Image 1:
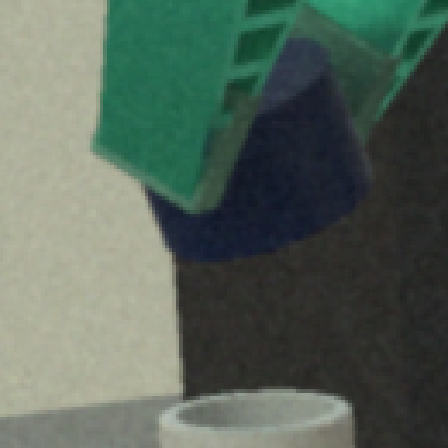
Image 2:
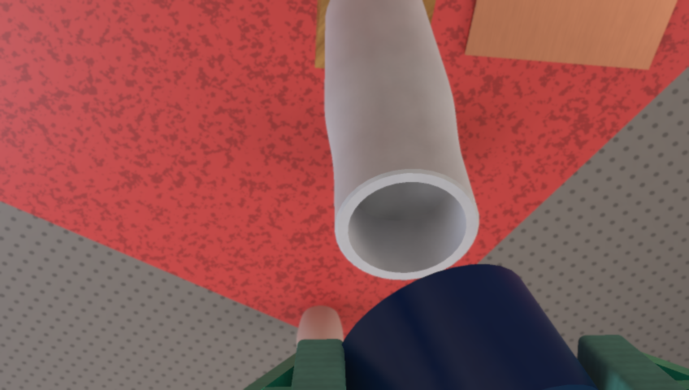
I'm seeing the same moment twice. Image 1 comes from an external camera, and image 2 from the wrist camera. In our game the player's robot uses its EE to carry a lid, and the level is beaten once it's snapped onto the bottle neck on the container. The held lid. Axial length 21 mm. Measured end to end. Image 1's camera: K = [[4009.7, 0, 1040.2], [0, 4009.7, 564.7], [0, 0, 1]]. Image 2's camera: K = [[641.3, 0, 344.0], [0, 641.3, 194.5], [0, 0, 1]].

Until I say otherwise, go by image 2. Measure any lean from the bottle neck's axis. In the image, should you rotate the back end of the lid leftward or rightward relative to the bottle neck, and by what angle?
Leftward, 17°
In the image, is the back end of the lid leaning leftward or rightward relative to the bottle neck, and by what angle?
Rightward, 17°
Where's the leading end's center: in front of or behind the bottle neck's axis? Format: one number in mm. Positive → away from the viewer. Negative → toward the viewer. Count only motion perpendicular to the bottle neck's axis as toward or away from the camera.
-5.1
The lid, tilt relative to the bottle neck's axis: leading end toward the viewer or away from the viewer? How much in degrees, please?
Toward, 11°
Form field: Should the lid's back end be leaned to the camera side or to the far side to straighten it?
The back end should be leaned 11° to the camera side.
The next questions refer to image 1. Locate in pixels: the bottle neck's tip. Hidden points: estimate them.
(255, 411)
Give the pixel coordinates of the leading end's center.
(269, 210)
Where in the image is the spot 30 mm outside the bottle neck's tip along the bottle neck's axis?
(242, 222)
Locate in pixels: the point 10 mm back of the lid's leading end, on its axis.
(247, 152)
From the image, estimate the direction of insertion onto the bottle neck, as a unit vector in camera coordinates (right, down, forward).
[0.01, 0.97, 0.26]
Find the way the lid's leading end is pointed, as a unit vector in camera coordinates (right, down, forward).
[0.24, 0.84, 0.49]
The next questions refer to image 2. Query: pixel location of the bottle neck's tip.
(407, 229)
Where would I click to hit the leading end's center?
(432, 333)
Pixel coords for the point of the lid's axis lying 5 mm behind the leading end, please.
(445, 359)
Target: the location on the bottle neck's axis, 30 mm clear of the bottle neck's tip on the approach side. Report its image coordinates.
(424, 343)
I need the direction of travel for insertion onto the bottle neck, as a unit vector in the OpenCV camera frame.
[-0.02, -0.60, 0.80]
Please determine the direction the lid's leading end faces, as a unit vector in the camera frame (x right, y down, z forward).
[-0.34, -0.66, 0.67]
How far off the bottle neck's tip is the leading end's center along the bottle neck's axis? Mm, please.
32.3 mm
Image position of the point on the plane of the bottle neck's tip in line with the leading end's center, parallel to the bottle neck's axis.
(411, 210)
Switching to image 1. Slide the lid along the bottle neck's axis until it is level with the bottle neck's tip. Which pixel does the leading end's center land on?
(282, 414)
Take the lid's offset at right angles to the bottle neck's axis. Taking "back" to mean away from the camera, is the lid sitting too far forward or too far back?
too far forward
